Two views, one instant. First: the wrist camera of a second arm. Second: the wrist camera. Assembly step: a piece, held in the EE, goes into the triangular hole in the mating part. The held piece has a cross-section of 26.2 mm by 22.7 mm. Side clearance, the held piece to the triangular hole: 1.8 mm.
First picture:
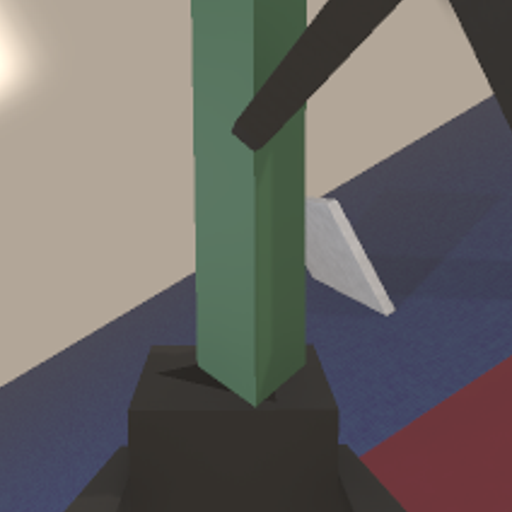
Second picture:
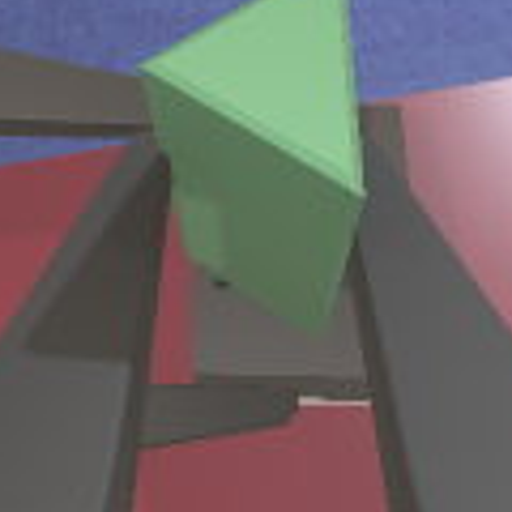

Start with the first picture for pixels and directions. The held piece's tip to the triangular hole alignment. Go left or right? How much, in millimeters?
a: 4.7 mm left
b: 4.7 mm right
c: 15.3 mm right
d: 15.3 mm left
a
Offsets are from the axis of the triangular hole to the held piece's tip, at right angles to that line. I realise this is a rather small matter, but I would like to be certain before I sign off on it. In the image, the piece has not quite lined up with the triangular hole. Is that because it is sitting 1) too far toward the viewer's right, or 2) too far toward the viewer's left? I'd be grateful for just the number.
1
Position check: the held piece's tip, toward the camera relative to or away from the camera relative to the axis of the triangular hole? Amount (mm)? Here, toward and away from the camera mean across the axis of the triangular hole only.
toward, 5.4 mm
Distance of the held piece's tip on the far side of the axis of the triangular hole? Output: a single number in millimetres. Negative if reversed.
-5.4
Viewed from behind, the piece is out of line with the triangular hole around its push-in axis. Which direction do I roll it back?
Counterclockwise
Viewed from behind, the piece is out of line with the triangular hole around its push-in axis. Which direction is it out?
Clockwise
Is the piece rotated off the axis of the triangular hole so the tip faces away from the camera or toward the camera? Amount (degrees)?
0°
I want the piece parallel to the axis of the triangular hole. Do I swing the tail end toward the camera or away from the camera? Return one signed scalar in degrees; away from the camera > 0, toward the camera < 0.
0
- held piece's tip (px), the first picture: (252, 381)
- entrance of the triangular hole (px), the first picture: (232, 372)
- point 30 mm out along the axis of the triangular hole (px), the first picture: (231, 250)
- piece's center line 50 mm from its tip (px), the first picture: (251, 165)
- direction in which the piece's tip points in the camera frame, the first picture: [0.01, 0.99, 0.12]
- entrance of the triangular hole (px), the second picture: (303, 230)
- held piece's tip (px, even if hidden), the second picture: (272, 258)
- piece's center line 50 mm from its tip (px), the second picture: (276, 180)
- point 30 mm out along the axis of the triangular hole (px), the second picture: (309, 184)
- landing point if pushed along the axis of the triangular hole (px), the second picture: (272, 258)
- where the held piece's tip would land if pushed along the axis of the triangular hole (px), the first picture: (252, 382)
